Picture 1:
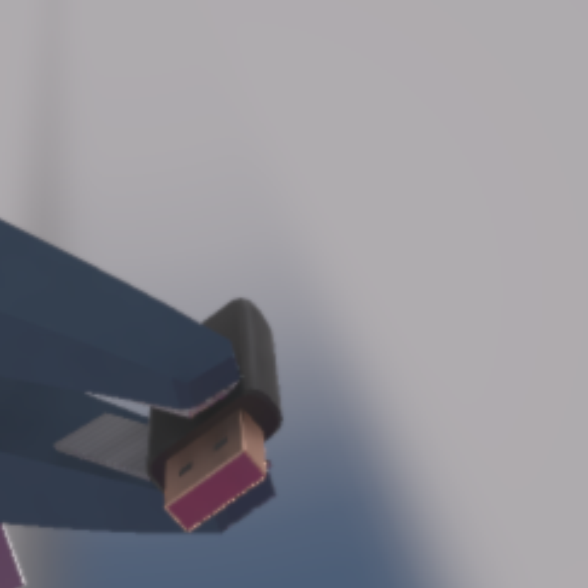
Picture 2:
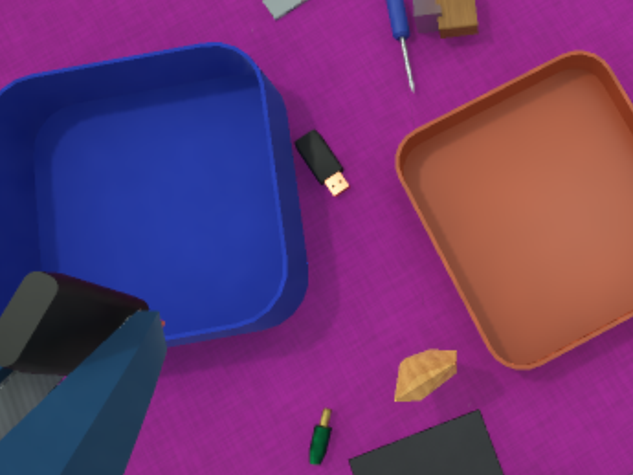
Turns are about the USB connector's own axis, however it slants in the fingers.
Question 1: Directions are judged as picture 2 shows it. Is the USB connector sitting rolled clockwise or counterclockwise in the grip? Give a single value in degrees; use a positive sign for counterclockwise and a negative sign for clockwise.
-23

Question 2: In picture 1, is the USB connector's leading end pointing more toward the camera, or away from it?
toward

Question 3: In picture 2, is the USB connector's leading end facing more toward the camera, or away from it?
away

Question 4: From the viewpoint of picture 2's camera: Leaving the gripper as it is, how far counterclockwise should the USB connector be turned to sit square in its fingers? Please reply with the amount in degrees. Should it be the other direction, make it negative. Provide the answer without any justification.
23
